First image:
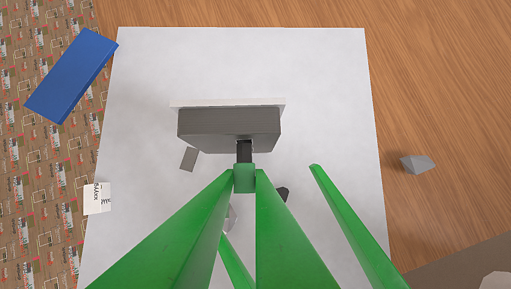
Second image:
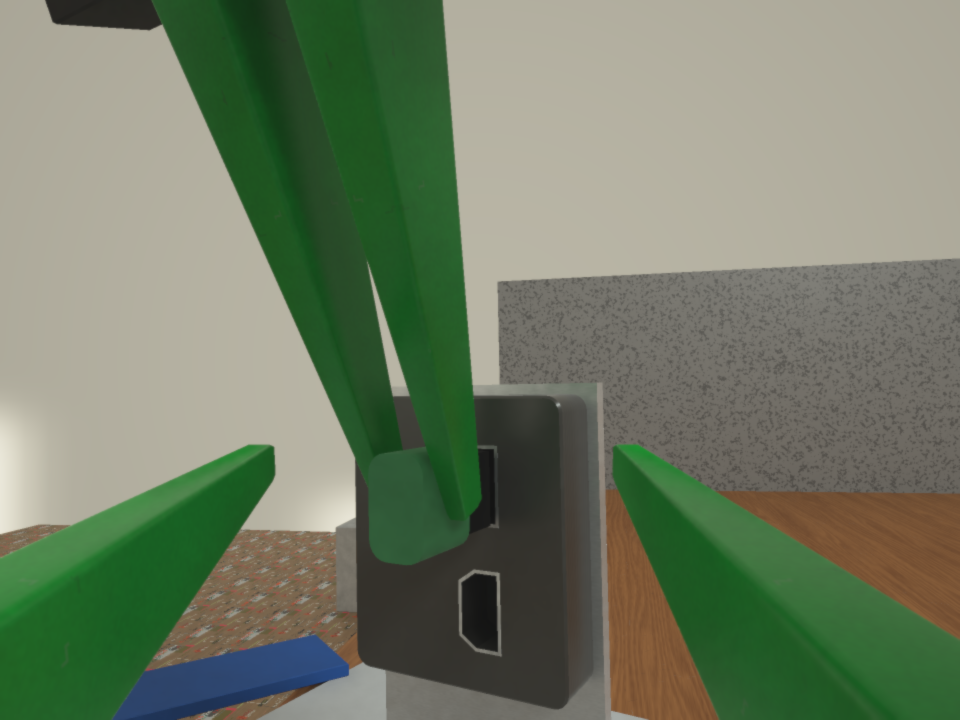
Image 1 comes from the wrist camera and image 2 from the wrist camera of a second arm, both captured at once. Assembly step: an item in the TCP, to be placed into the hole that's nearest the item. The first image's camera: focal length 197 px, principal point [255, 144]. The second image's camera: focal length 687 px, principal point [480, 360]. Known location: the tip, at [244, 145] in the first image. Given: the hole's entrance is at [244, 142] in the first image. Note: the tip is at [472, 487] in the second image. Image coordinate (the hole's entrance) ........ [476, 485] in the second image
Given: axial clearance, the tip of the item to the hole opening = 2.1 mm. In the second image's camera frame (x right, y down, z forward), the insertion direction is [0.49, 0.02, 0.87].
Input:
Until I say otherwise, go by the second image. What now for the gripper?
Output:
It's lined up and straight, so guide it straight in.
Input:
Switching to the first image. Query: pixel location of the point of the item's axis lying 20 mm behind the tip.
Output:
[244, 175]
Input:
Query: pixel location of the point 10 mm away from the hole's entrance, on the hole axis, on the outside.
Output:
[244, 156]
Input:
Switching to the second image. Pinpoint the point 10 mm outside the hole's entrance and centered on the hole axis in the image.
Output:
[455, 491]
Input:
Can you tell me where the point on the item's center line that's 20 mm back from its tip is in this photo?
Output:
[426, 499]
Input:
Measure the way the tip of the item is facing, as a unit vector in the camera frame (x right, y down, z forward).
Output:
[0.49, 0.02, 0.87]
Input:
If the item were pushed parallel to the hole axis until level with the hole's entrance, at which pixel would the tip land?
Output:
[476, 485]
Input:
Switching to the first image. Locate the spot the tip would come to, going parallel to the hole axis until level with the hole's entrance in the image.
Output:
[244, 142]
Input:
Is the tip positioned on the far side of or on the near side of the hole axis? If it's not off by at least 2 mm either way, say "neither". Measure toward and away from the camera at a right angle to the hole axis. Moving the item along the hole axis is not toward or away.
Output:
neither
